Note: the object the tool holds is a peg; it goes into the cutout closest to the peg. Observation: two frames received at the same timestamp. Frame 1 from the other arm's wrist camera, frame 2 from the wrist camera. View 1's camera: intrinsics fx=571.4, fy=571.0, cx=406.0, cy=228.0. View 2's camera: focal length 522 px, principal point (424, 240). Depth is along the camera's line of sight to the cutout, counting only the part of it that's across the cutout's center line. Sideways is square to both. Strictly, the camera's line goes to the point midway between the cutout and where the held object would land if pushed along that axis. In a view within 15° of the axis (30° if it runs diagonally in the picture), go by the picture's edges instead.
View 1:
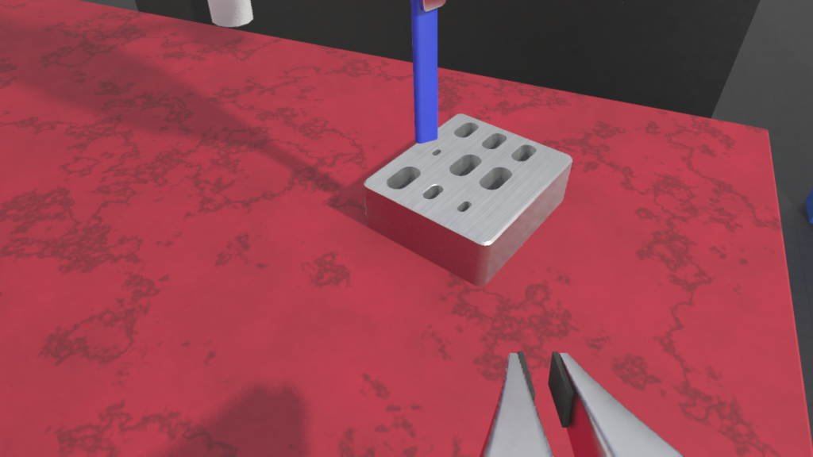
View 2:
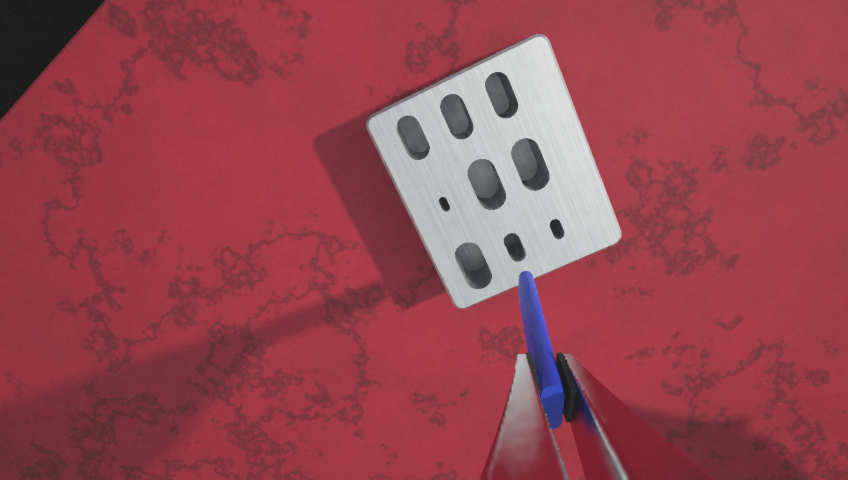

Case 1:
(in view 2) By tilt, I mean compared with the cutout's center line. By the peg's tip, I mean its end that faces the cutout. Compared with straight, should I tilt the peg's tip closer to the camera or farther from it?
Closer to the camera.
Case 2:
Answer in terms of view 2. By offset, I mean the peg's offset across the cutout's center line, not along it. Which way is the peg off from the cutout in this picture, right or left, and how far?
Left, 4 mm
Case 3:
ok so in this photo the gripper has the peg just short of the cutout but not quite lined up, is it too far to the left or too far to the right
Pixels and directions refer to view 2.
too far to the left
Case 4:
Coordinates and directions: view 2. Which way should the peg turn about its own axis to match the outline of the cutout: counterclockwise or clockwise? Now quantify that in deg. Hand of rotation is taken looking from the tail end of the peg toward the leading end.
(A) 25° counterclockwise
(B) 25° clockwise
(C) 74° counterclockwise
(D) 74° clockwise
A
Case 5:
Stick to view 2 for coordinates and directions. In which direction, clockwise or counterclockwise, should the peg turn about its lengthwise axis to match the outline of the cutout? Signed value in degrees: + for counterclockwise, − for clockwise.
+25
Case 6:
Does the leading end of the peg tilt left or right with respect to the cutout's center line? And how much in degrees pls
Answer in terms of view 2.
5° right
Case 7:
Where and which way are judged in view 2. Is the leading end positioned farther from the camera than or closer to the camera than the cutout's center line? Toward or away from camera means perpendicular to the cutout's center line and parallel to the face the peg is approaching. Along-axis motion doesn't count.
farther
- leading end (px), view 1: (426, 139)
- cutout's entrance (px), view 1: (433, 191)
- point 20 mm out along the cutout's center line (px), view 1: (434, 163)
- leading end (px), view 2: (525, 285)
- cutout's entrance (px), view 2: (514, 247)
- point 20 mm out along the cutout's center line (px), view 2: (522, 261)
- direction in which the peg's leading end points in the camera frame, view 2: [0.11, -0.28, 0.95]
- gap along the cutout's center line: 36 mm
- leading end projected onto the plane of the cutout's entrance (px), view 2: (511, 257)
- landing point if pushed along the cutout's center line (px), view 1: (424, 192)
